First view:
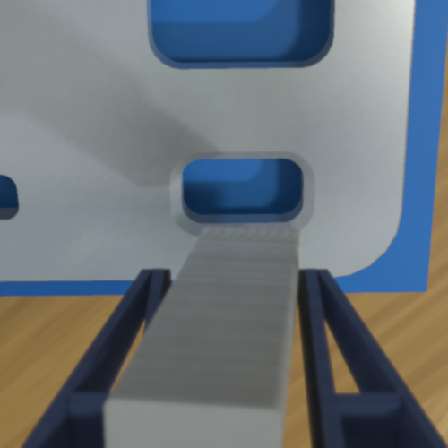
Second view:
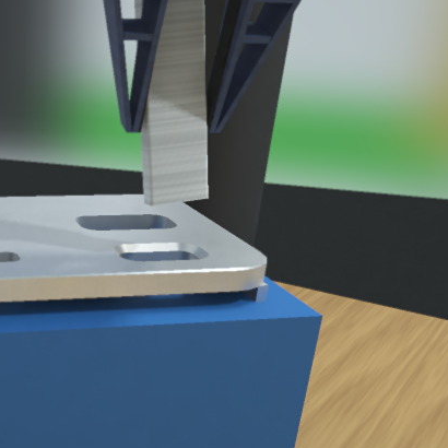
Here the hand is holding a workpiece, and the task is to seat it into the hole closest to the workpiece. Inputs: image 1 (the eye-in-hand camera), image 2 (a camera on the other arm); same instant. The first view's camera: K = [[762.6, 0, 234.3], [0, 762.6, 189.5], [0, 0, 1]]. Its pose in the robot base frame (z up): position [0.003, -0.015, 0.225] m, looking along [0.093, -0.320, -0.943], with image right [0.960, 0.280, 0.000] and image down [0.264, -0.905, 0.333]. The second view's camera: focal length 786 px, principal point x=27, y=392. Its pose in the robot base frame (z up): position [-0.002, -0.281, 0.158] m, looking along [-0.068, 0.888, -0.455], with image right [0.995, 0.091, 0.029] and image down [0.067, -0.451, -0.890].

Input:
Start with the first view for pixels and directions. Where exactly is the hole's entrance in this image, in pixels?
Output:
x=242, y=194

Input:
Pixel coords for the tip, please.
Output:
x=251, y=246

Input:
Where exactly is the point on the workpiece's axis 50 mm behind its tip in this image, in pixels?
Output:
x=205, y=393

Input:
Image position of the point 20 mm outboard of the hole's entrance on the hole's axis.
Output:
x=243, y=237

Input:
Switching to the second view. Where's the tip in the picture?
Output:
x=175, y=200

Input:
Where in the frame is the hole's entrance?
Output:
x=160, y=251

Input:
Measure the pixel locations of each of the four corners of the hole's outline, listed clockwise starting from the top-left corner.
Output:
x=115, y=246, x=189, y=244, x=206, y=257, x=129, y=259

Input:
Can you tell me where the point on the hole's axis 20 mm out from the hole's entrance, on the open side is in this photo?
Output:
x=168, y=180

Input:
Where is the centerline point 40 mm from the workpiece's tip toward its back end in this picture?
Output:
x=170, y=40

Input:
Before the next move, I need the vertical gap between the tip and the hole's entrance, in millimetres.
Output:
15.4 mm

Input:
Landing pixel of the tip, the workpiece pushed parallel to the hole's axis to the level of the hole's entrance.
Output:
x=169, y=255

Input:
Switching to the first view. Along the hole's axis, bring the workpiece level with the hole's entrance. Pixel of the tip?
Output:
x=250, y=212

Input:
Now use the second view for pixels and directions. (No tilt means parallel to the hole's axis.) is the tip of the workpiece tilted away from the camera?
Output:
no

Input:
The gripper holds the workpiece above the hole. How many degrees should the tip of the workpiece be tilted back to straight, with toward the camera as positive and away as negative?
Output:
-3.1°

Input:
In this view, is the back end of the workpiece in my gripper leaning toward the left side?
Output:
Yes

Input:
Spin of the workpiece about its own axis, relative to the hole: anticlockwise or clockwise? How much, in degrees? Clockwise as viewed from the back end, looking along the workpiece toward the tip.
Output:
Clockwise, 0.7°

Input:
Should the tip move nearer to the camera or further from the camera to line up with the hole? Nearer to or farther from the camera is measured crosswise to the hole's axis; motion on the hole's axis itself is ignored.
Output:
Further

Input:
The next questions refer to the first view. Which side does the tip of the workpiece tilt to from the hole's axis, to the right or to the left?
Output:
Right

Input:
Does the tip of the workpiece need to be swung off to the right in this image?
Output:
No.
